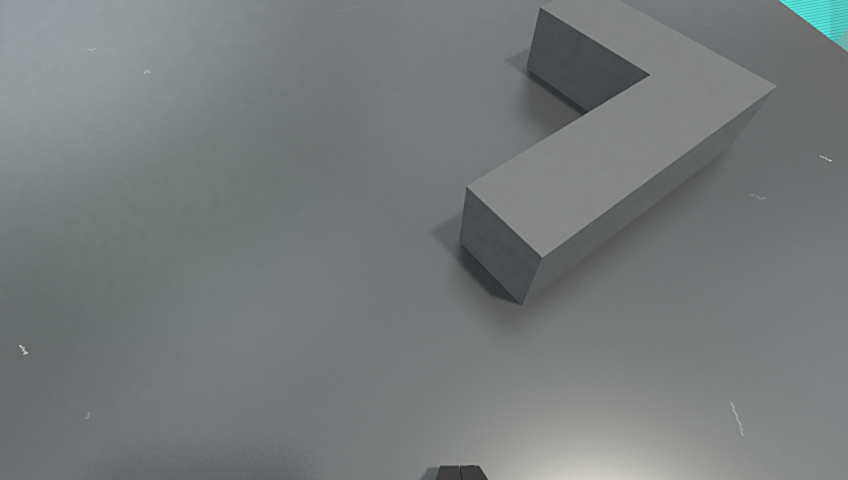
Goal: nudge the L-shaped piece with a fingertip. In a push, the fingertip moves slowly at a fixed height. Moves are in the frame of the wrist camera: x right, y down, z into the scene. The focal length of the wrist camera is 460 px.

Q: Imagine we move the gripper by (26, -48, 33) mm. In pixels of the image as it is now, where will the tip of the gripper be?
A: (535, 264)

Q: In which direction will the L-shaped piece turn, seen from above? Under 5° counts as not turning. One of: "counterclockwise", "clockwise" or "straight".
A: straight

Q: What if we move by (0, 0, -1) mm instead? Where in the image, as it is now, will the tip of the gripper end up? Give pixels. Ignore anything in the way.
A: (459, 476)

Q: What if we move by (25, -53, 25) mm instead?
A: (538, 247)
